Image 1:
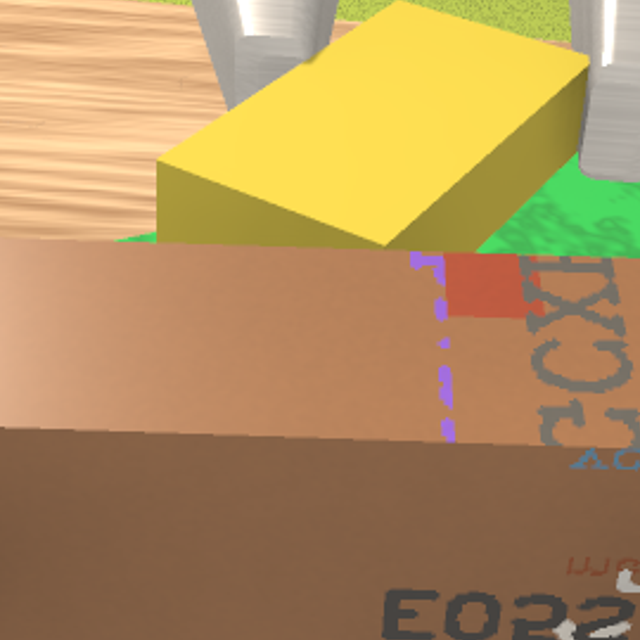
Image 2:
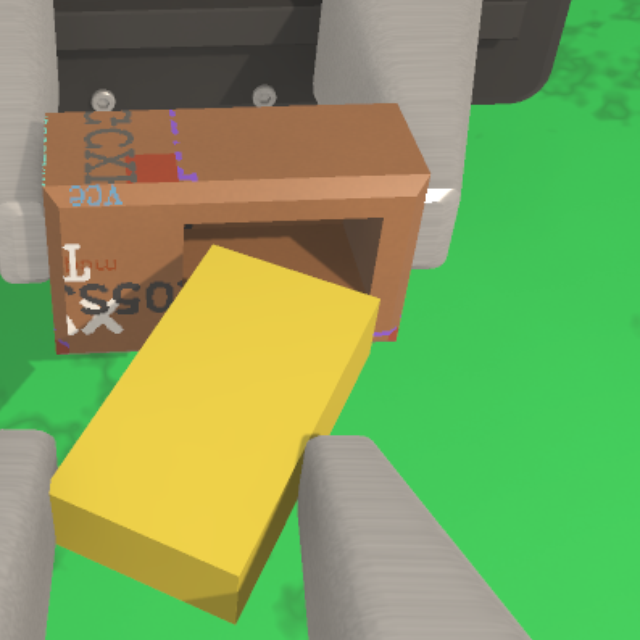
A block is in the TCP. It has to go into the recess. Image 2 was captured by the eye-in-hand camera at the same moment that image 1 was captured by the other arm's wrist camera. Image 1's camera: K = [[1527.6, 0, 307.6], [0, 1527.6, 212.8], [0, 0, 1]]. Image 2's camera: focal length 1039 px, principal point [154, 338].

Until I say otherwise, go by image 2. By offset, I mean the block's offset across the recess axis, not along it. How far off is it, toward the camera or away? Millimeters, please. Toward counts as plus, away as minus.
+1.9 mm
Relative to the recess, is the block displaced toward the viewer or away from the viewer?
Toward the viewer
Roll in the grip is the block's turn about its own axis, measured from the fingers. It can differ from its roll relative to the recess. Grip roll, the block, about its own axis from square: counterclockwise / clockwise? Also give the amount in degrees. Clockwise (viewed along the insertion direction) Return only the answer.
Counterclockwise, 1°
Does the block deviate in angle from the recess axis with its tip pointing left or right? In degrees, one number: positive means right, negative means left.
+31
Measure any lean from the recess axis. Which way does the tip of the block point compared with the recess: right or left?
Right
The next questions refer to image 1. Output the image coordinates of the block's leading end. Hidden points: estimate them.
[263, 252]
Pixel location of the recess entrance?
[255, 351]
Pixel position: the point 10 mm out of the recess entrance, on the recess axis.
[261, 270]
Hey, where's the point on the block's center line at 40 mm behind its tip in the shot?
[476, 82]
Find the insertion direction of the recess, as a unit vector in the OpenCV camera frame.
[-0.03, 0.62, -0.79]
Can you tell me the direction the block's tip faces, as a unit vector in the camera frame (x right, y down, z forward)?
[-0.53, 0.42, -0.73]
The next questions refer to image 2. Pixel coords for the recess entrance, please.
[279, 264]
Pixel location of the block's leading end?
[291, 299]
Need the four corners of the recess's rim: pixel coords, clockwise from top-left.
[183, 224], [383, 217], [368, 301], [181, 308]
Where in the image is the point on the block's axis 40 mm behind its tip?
[151, 537]
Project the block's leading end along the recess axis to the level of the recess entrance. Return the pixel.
[279, 252]
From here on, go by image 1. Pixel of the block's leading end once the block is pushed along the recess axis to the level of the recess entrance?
[257, 333]
